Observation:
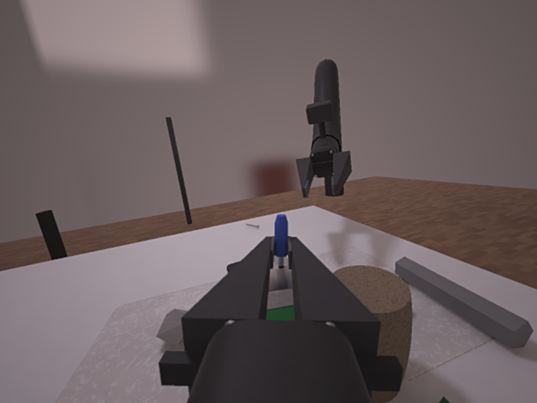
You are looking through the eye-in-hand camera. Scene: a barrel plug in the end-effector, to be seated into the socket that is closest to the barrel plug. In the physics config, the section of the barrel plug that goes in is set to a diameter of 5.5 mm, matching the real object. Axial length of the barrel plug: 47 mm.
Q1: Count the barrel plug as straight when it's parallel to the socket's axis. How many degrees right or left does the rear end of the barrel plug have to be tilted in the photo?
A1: 7° left.
